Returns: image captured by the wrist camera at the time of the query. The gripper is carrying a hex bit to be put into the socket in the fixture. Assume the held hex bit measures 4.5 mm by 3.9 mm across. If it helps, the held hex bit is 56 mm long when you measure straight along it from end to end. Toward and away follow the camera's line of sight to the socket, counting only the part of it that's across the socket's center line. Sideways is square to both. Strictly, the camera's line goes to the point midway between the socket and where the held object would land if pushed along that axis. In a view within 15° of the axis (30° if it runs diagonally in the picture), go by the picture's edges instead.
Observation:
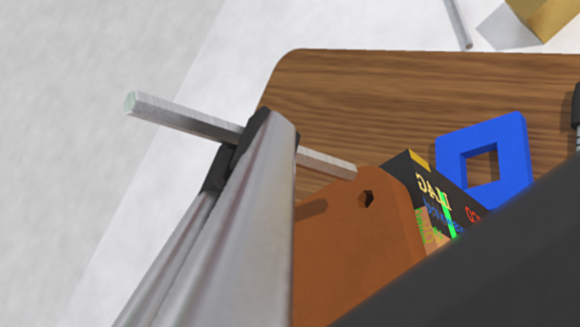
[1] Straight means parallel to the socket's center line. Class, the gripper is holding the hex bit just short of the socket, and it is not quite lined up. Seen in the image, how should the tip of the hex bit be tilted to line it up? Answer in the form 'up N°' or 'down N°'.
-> down 10°

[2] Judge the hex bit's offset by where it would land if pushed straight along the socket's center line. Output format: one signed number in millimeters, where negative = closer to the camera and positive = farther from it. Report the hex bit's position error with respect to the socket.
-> -3

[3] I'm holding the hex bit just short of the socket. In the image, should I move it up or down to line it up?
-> down

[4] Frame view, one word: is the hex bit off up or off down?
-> up

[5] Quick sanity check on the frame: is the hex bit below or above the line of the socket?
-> Above
